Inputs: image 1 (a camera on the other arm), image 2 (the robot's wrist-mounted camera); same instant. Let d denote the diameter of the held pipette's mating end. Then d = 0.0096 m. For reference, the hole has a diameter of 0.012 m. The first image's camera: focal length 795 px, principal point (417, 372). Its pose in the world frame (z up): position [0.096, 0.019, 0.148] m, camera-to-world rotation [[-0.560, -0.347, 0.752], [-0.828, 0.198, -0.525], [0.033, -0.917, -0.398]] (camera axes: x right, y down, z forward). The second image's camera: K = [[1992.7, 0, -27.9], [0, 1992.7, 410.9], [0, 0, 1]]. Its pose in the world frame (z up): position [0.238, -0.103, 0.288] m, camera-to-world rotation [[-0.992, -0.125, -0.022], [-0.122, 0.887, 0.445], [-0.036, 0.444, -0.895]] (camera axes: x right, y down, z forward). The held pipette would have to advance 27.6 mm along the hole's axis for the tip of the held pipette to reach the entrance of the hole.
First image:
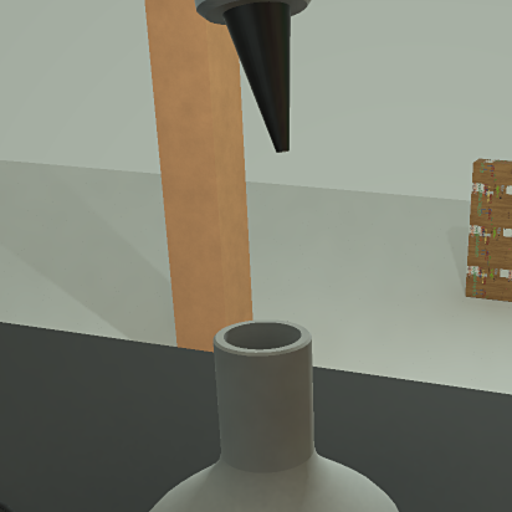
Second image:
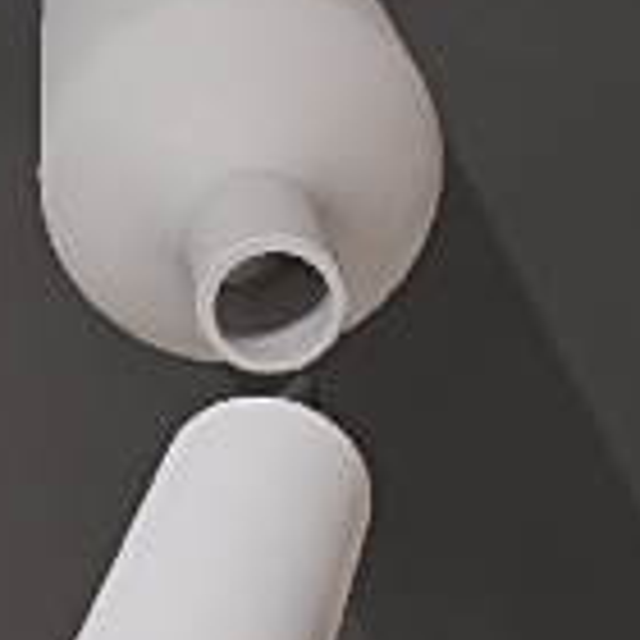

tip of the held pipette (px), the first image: (282, 151)
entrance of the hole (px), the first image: (262, 335)
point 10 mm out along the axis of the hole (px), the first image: (259, 273)
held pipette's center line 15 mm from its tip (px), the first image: (262, 43)
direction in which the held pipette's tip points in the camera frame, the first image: [0.16, 0.97, 0.21]
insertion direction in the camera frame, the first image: [-0.03, 0.92, 0.40]
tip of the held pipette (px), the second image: (307, 381)
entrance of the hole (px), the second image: (272, 306)
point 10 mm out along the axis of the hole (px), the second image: (282, 348)
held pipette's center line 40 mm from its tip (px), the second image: (216, 623)
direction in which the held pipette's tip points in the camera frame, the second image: [0.30, -0.44, 0.85]
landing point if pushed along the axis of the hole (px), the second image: (275, 262)
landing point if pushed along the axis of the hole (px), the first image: (288, 328)

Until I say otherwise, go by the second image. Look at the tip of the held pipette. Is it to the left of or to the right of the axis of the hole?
right

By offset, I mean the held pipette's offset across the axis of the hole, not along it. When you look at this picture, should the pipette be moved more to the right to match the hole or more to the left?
left

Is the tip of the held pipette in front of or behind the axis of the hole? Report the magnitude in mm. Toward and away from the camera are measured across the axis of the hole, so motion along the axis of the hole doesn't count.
in front, 4.6 mm

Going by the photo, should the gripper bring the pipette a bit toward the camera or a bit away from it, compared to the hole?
A bit away from the camera, 4.6 mm.

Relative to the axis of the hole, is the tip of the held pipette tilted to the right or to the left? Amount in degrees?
right, 15 degrees

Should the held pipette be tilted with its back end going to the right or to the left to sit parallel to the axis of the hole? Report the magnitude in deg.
right, 15 degrees

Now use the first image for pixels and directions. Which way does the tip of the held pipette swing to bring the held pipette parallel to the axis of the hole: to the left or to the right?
left

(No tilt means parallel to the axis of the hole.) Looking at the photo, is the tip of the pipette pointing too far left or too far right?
It's pointing too far right.
